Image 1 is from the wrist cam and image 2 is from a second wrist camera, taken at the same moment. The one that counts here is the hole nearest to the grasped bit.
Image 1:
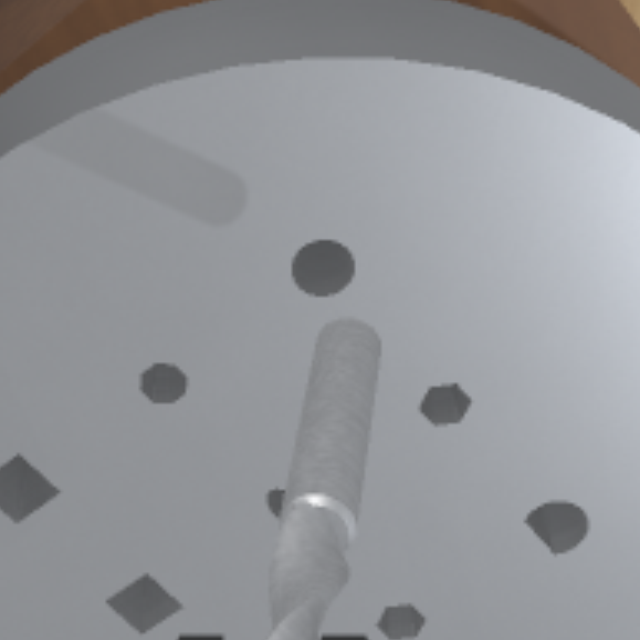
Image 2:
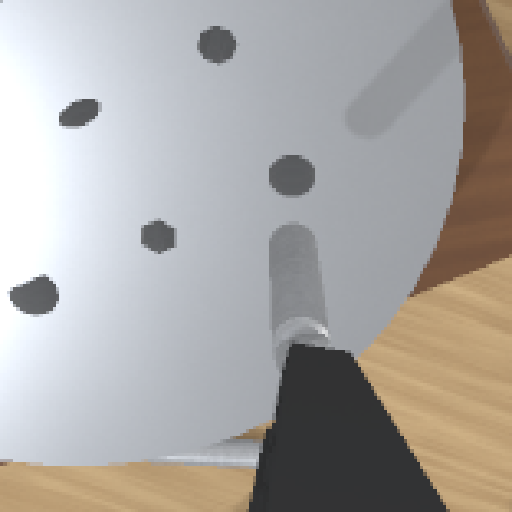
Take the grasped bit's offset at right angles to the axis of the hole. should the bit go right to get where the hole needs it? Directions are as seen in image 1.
no
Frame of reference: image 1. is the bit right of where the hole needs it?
yes
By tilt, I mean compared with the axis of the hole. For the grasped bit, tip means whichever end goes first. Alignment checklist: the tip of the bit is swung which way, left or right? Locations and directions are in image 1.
right
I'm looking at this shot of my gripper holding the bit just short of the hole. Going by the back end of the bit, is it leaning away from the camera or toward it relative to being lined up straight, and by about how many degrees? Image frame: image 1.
Toward the camera, 2°
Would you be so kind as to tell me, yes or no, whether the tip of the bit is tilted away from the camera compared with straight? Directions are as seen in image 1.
Yes
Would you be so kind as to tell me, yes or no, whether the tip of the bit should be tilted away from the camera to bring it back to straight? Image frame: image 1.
No
